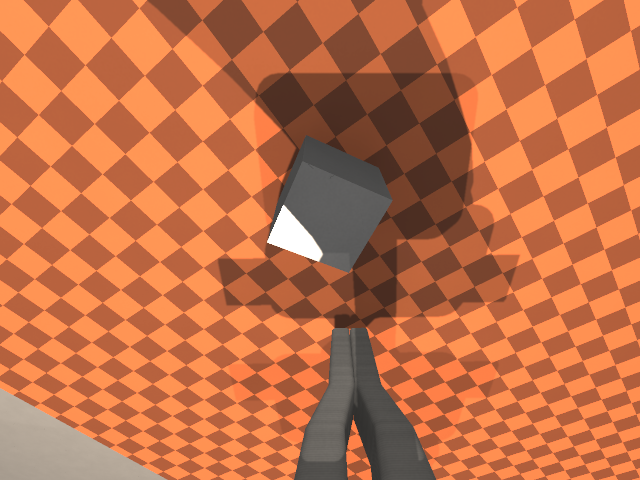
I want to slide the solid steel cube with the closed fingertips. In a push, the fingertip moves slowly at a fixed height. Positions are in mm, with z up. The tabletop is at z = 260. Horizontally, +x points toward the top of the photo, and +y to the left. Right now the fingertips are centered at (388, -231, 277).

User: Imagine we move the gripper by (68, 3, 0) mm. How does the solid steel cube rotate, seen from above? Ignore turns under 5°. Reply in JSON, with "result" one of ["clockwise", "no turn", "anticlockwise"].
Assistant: {"result": "anticlockwise"}
